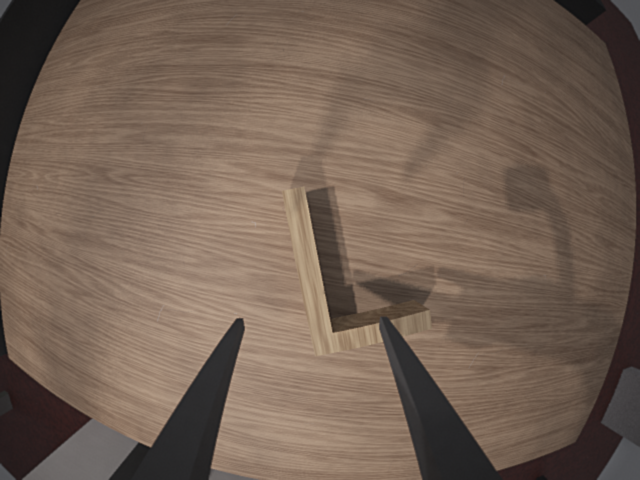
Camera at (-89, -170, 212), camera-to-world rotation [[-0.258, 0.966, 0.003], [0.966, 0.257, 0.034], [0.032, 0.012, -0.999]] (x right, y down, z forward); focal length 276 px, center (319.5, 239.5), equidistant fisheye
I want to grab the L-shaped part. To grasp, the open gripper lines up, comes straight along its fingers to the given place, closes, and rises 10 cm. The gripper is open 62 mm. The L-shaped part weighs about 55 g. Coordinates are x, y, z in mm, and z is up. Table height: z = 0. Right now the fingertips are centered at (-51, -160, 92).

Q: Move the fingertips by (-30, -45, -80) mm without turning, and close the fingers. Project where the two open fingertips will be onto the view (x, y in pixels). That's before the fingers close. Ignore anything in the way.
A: (222, 234) and (304, 234)

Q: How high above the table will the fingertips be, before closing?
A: 12 mm

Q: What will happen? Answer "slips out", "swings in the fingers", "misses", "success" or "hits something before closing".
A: hits something before closing

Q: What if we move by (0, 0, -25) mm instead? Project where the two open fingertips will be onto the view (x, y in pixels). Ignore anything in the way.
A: (254, 309) and (368, 308)

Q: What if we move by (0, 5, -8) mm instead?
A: (256, 320) and (384, 318)

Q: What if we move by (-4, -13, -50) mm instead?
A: (245, 287) and (343, 287)

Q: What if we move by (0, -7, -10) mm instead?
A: (236, 312) and (361, 312)
